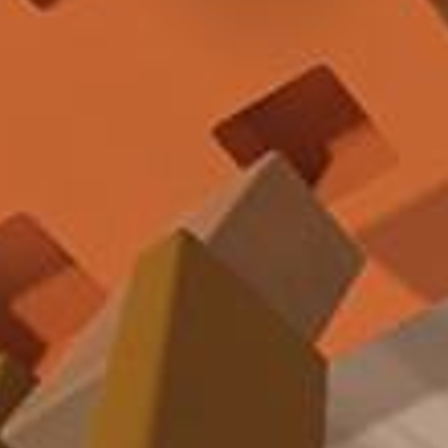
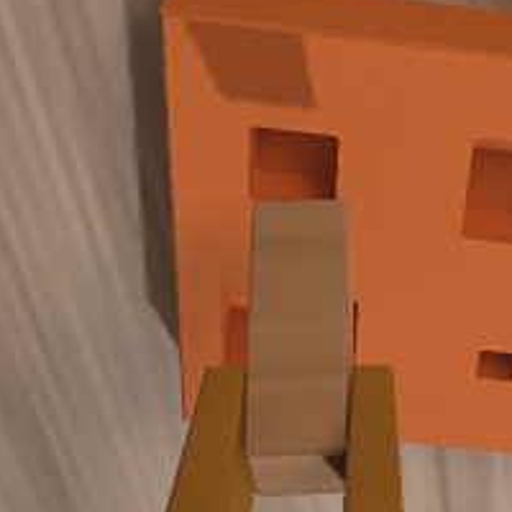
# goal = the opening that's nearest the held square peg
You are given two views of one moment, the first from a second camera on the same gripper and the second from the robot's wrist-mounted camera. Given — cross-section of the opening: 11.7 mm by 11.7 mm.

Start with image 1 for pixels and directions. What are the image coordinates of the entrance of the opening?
[307, 146]
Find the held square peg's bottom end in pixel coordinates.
[271, 238]
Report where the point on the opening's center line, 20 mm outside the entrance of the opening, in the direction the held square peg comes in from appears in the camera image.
[301, 291]
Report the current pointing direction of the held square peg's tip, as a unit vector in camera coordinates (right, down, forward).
[0.18, -0.45, 0.87]
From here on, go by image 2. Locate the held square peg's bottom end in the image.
[303, 226]
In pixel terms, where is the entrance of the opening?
[292, 169]
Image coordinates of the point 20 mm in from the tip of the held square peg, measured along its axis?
[302, 364]
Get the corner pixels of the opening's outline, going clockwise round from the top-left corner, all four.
[247, 125], [339, 136], [335, 210], [248, 200]
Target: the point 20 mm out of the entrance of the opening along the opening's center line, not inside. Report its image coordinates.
[271, 263]
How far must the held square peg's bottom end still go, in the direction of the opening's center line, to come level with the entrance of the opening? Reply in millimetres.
11.4 mm
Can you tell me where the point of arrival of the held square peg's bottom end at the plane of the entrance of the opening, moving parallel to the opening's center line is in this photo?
[314, 173]
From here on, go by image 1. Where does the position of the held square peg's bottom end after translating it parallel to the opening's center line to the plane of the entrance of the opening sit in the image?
[277, 159]
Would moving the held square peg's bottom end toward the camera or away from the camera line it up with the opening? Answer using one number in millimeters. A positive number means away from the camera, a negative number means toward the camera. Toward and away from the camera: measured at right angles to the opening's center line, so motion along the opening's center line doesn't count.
-1.4
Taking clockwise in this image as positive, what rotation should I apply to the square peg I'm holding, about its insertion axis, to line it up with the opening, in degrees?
+6°
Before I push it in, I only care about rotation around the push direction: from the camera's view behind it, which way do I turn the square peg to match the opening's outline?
Clockwise
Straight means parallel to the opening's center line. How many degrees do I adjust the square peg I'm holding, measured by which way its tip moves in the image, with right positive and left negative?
-15°
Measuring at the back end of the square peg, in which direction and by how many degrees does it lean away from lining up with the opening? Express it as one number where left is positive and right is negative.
+15°
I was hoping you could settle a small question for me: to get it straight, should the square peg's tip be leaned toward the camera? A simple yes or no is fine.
Yes
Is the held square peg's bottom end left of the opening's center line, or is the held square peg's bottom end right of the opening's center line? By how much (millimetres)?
Left, 2.4 mm
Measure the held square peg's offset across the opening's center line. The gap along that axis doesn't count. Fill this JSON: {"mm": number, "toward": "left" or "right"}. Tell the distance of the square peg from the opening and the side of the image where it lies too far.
{"mm": 2.4, "toward": "left"}
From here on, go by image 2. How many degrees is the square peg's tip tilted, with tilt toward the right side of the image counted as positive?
-9°
